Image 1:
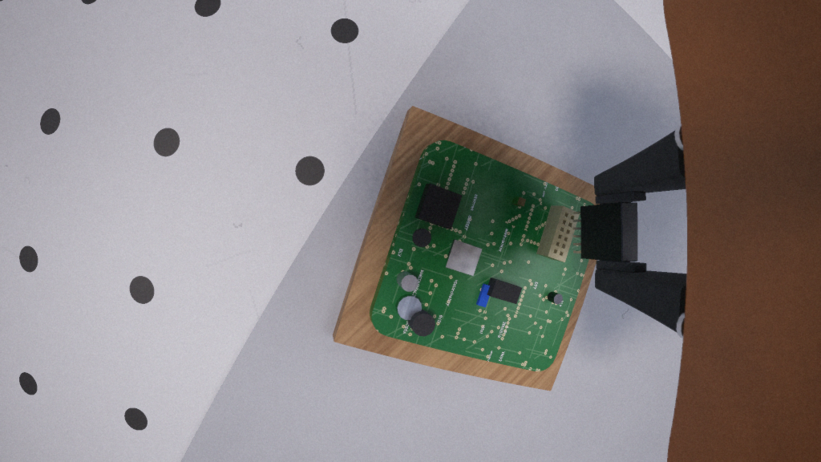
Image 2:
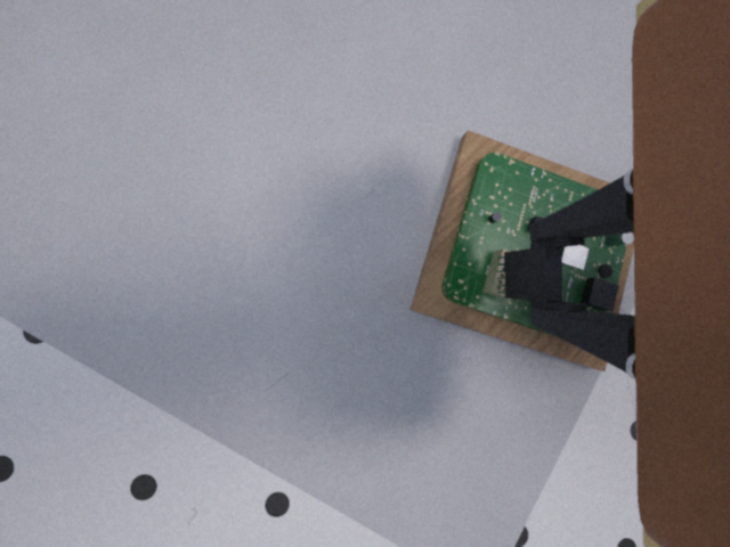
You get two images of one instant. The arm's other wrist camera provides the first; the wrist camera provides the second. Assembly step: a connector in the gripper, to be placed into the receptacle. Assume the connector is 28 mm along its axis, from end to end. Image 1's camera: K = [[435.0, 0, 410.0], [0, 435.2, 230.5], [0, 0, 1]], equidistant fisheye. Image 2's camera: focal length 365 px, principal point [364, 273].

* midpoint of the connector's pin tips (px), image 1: [577, 232]
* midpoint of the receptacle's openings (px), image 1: [564, 234]
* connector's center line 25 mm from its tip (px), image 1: [622, 232]
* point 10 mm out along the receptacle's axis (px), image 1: [581, 236]
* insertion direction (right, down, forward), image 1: [-0.23, -0.06, 0.97]
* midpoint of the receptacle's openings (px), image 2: [506, 273]
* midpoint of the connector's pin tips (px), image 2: [501, 274]
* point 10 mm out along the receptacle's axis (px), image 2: [520, 271]
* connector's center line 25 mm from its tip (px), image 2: [546, 274]
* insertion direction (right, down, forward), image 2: [-0.12, 0.07, 0.99]
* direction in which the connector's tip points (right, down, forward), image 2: [-0.17, 0.01, 0.98]
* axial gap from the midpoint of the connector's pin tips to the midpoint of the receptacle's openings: 2.7 mm
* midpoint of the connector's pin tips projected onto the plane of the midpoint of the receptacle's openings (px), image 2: [497, 275]
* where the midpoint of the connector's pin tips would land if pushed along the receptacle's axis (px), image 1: [572, 231]
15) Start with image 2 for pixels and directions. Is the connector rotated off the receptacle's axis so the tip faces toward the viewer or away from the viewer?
toward
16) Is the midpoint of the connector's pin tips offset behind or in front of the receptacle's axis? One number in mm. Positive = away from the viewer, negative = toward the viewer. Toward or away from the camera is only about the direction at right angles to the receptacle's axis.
-3.5
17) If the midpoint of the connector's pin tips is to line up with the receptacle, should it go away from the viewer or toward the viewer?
away
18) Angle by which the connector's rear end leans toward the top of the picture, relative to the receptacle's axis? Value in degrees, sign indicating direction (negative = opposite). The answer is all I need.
-4
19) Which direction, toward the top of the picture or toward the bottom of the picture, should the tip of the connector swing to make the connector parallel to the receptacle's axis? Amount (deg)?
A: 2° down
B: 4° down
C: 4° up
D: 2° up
B
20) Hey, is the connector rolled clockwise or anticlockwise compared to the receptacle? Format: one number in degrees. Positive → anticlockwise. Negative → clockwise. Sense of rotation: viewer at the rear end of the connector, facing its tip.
19
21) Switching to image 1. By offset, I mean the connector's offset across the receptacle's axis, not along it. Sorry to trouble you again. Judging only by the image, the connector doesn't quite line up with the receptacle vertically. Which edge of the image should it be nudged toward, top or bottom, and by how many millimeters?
Bottom, 1.1 mm
